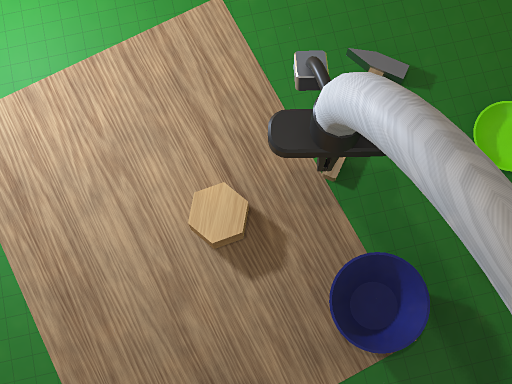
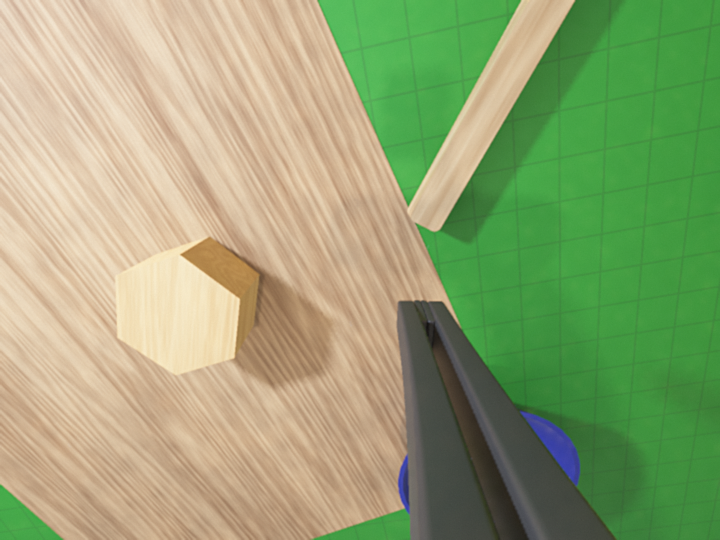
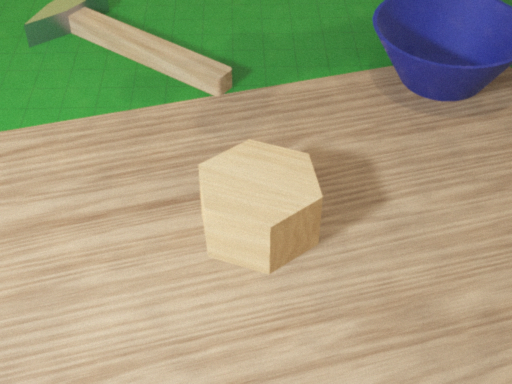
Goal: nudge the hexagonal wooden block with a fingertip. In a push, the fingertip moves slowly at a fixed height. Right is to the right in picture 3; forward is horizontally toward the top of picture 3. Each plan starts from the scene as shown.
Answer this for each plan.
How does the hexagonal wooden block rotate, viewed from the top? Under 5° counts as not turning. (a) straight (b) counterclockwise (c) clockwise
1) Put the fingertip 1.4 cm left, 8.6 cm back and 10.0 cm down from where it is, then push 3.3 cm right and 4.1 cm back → c
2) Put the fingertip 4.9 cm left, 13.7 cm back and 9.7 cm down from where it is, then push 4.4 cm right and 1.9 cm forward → c
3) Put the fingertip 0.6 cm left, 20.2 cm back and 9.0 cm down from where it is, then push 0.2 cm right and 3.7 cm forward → c
